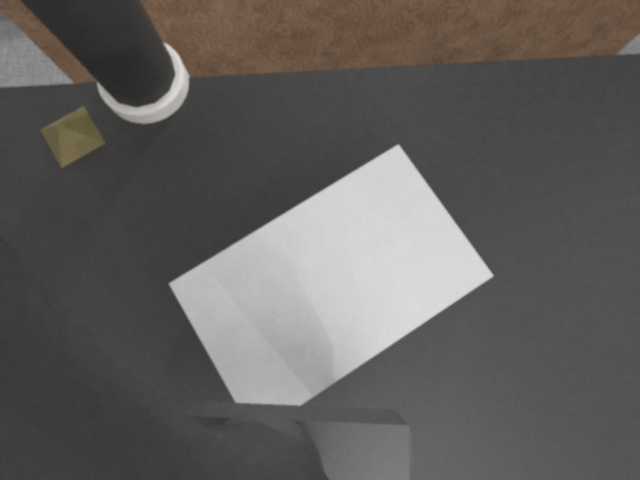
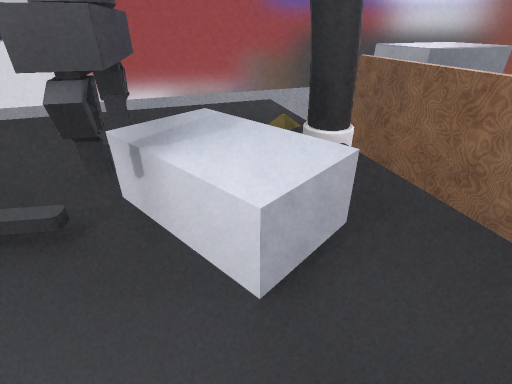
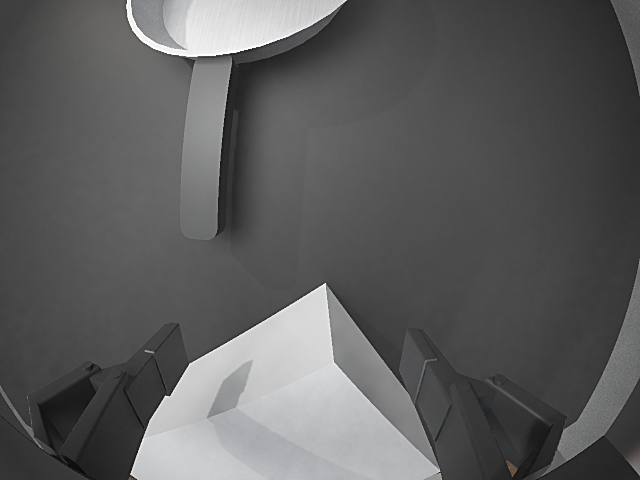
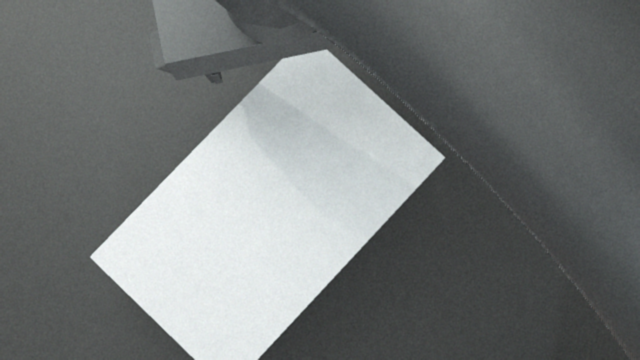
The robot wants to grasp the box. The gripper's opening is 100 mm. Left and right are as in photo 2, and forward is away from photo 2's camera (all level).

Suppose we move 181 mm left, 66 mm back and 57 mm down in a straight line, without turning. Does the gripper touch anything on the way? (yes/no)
yes
